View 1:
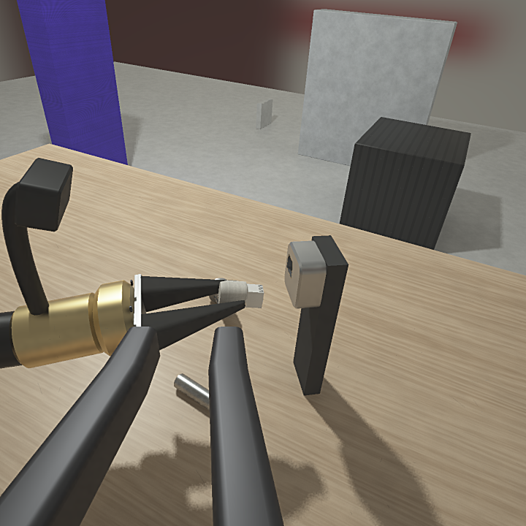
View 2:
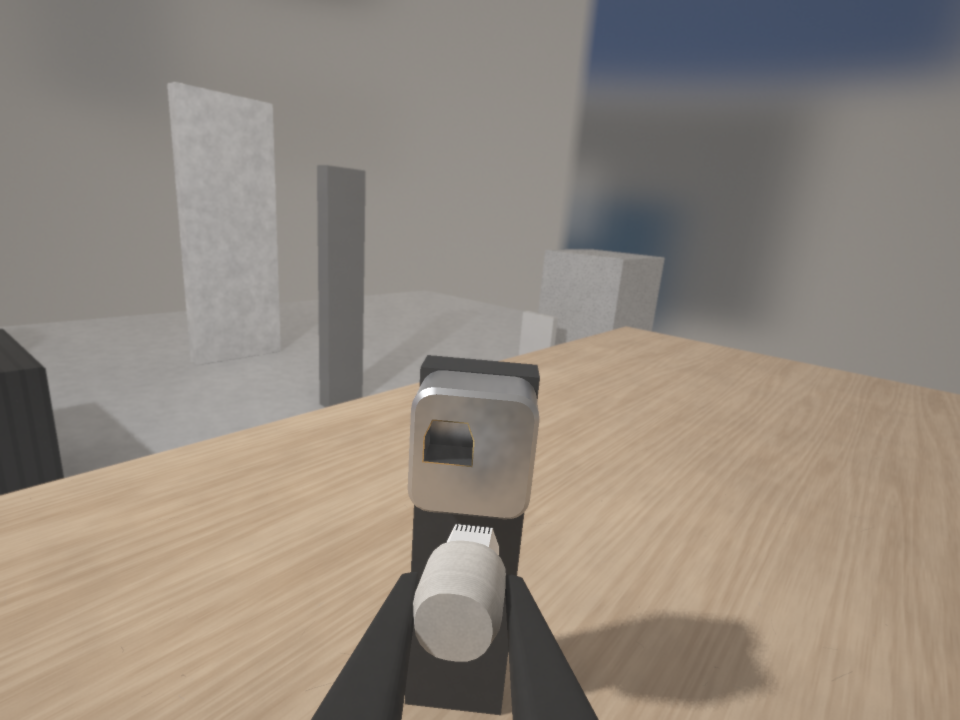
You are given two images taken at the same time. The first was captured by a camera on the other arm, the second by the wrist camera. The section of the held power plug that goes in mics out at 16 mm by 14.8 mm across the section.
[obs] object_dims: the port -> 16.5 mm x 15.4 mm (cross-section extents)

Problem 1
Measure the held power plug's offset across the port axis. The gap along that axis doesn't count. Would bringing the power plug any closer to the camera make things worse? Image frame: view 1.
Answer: No
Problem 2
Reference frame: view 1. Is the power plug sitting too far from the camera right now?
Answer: Yes
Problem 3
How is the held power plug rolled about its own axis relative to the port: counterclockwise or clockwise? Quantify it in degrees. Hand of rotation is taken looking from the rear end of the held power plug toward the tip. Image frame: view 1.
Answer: 2 degrees counterclockwise
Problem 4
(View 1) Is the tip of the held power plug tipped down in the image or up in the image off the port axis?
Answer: down
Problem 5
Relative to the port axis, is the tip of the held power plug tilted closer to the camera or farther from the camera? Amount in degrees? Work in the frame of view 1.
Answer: 1 degree farther
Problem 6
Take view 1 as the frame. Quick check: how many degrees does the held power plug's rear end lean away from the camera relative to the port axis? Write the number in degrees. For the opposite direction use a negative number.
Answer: -1
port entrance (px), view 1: (289, 265)
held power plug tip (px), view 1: (261, 295)
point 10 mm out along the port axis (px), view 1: (278, 265)
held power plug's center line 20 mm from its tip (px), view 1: (238, 294)
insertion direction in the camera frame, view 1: [0.98, -0.06, 0.18]
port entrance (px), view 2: (448, 443)
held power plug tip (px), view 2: (472, 548)
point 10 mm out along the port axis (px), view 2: (445, 456)
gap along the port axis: 25.3 mm
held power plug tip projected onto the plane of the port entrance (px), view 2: (477, 503)
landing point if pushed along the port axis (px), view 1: (290, 293)
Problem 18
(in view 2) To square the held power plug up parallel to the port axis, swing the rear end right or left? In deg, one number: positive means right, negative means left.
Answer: 5
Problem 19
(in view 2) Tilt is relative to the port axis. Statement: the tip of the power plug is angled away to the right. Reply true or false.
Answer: true
